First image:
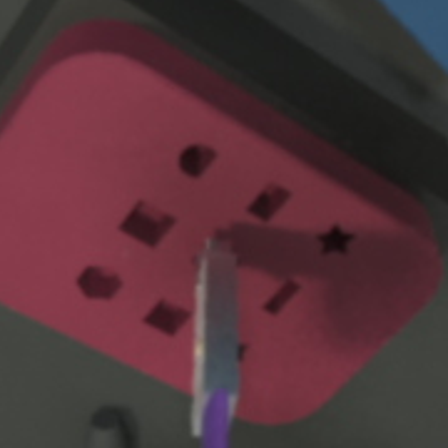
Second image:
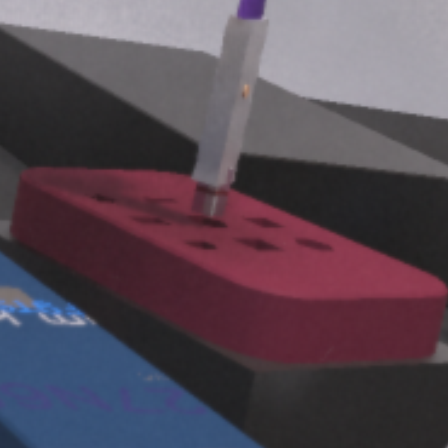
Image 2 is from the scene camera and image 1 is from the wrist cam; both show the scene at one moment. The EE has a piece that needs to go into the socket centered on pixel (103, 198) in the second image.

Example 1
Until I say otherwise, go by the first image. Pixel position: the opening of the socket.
[335, 240]

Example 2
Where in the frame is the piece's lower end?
[216, 250]

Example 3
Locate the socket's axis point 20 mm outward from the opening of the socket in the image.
[348, 318]

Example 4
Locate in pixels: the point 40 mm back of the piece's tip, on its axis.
[214, 424]

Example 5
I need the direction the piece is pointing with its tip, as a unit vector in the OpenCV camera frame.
[-0.03, -0.58, 0.81]

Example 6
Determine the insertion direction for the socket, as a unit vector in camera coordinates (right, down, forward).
[-0.05, -0.59, 0.80]

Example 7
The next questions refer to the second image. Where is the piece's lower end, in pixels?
[205, 212]

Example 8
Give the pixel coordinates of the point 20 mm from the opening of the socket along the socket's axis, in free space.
[123, 98]

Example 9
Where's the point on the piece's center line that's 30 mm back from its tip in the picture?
[239, 60]

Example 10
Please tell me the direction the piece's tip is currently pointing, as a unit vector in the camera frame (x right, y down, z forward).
[-0.20, 0.97, 0.12]

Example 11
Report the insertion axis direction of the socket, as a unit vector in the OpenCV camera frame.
[-0.18, 0.98, 0.10]

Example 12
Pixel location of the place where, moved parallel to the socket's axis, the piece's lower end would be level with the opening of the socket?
[203, 225]

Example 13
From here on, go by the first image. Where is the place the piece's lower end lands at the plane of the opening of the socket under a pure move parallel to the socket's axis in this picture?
[216, 240]

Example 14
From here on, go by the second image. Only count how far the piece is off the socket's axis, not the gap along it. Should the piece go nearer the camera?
No

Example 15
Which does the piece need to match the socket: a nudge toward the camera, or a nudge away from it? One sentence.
It needs a nudge away from the camera.

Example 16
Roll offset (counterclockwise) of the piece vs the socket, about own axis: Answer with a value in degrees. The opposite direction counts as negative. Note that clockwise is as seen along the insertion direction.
24.7

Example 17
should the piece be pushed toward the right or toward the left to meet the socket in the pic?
toward the left

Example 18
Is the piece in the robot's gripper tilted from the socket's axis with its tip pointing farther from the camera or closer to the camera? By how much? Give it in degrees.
farther, 0.9°

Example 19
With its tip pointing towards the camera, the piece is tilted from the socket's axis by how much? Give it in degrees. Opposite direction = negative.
-0.9

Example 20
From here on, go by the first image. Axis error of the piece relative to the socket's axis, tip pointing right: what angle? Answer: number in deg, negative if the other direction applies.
1.0
